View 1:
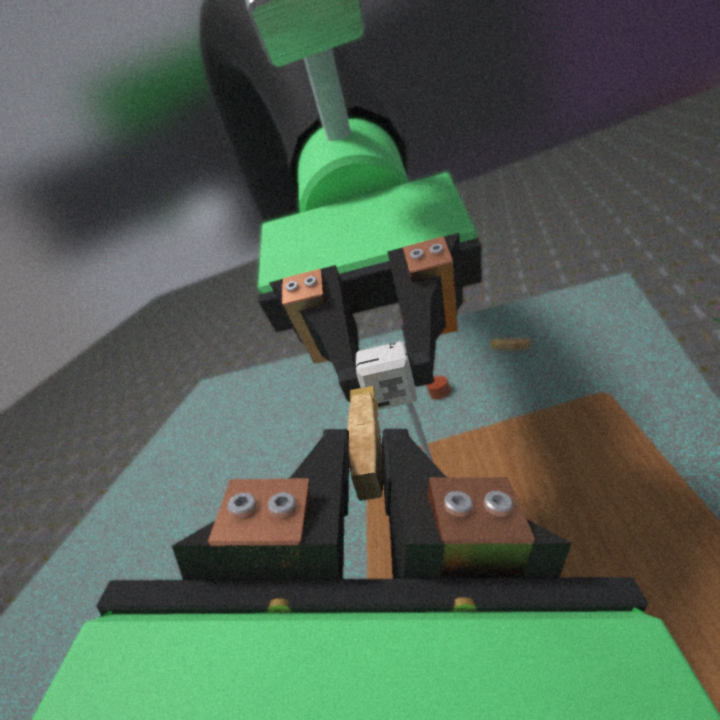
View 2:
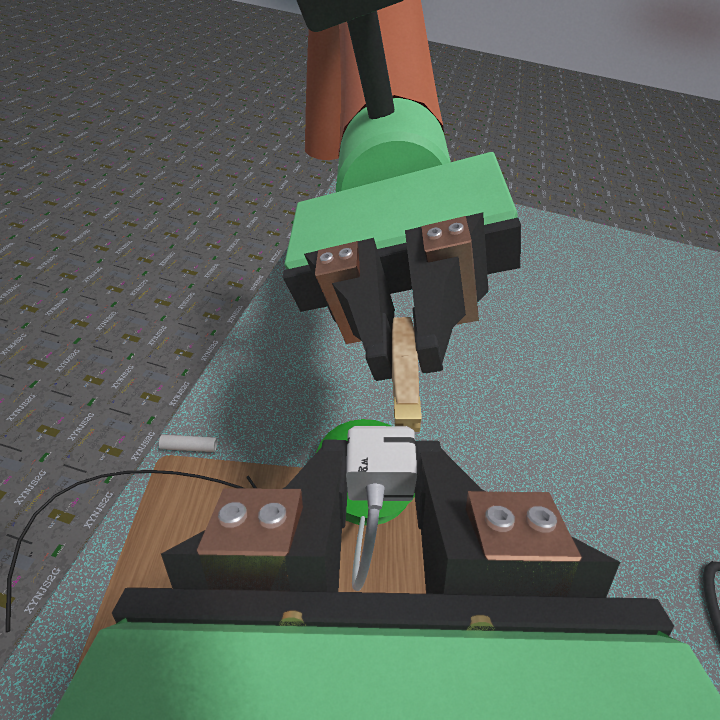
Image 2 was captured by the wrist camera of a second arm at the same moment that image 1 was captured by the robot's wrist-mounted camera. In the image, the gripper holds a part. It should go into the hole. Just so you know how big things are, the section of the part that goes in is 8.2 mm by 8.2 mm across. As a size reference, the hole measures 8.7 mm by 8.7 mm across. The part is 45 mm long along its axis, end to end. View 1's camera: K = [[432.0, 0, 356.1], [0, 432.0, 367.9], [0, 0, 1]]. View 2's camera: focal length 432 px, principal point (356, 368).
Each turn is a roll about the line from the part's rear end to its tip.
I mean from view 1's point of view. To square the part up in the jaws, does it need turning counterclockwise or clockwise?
clockwise
